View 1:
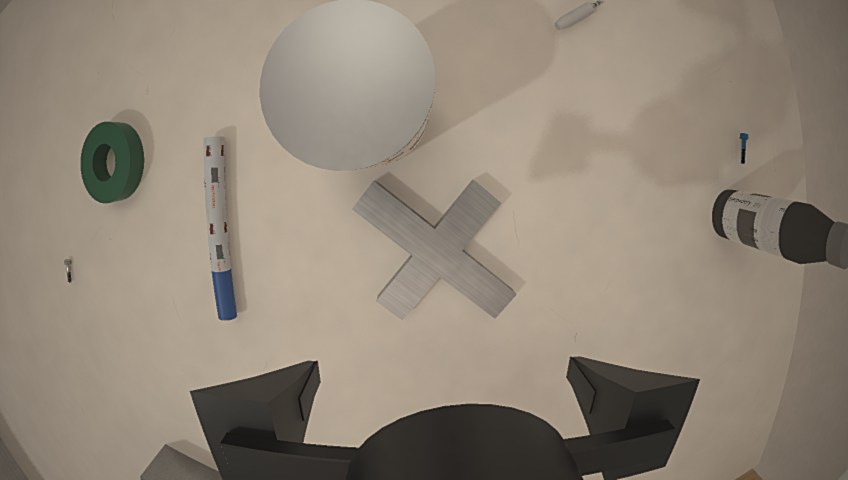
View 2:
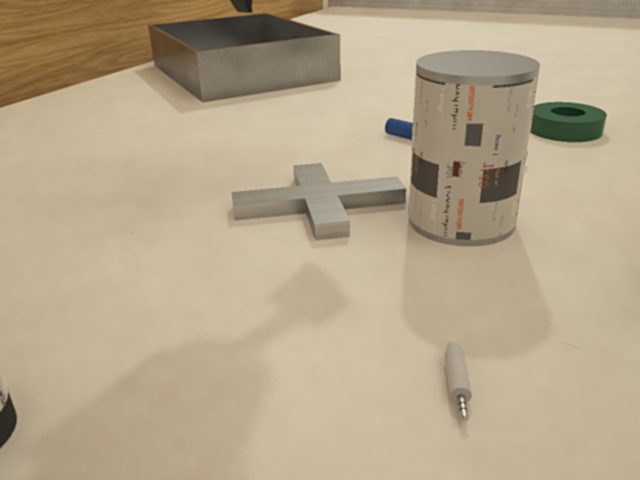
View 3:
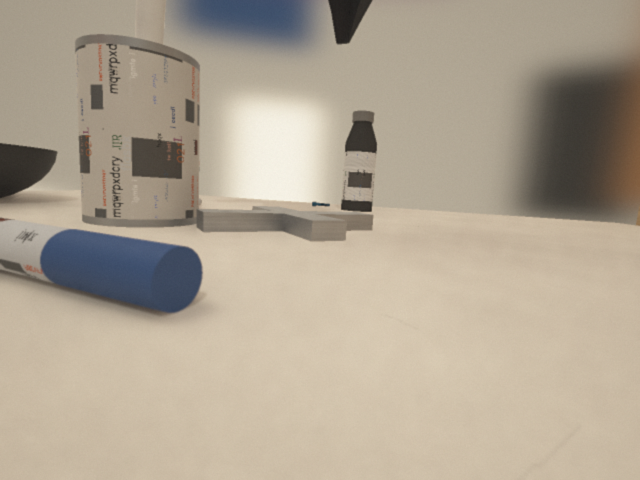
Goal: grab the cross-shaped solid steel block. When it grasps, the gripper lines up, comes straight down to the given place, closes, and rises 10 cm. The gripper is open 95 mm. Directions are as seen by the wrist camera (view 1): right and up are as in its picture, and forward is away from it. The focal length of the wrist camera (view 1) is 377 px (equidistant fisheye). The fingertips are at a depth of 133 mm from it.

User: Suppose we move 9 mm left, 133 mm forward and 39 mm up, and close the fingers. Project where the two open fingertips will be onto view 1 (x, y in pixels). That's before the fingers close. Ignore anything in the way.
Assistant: (356, 253) and (489, 253)

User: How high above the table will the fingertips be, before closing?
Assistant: 4 mm

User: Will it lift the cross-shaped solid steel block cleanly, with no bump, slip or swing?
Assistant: Yes

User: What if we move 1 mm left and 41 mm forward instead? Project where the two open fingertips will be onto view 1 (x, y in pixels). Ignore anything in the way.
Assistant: (339, 343) and (535, 341)

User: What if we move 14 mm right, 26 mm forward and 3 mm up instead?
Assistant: (366, 346) and (576, 340)

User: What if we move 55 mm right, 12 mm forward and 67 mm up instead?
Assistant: (463, 193) and (667, 199)

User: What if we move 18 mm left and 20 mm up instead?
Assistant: (272, 318) and (527, 319)

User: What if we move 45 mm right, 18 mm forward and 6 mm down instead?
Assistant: (437, 373) and (638, 358)

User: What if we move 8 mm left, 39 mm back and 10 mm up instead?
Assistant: (255, 382) and (594, 380)

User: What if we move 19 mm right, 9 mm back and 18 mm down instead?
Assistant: (367, 426) and (613, 411)

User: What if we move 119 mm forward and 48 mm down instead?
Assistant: (368, 378) and (502, 376)
